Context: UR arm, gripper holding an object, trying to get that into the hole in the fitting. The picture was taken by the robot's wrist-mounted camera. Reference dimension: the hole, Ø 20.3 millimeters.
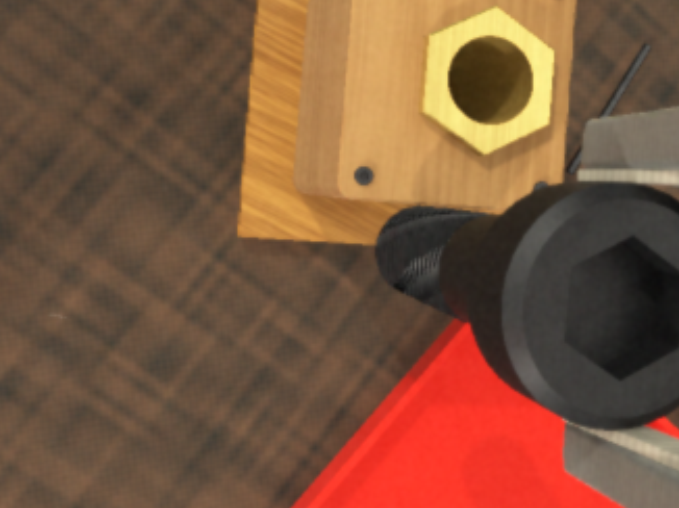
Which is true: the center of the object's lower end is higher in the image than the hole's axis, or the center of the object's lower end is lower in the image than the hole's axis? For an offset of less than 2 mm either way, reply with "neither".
Lower

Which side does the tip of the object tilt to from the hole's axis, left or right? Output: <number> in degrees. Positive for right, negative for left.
0
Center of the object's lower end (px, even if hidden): x=418, y=250
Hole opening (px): x=491, y=80
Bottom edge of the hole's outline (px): x=491, y=125
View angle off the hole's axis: 17 deg
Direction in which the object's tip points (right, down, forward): [-0.35, 0.00, 0.94]
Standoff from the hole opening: 4.5 mm
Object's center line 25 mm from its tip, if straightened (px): x=446, y=258
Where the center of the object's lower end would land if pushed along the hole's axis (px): x=413, y=249
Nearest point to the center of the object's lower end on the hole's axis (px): x=496, y=78
